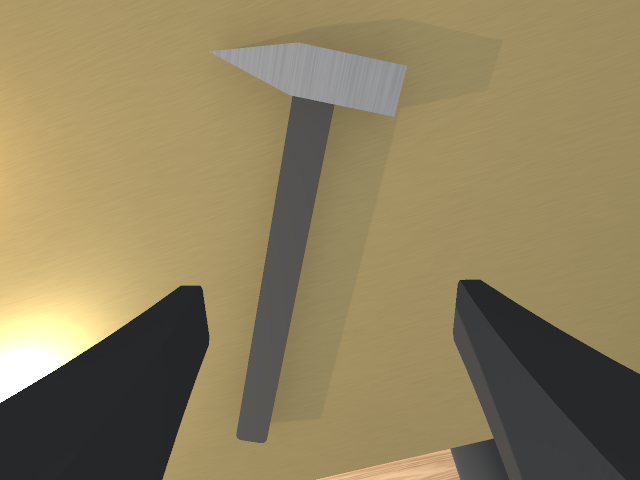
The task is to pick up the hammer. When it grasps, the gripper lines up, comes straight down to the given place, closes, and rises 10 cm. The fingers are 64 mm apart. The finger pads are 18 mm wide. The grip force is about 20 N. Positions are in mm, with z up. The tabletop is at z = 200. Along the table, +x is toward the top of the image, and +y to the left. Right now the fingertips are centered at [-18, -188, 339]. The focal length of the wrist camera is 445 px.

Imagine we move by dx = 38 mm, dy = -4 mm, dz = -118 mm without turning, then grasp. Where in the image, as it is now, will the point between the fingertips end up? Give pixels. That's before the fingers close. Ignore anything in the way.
[336, 108]

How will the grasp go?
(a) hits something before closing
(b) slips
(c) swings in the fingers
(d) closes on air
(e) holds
b

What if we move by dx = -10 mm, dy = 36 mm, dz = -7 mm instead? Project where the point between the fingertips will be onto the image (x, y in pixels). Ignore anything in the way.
[202, 328]

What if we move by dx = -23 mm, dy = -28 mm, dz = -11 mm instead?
[422, 357]
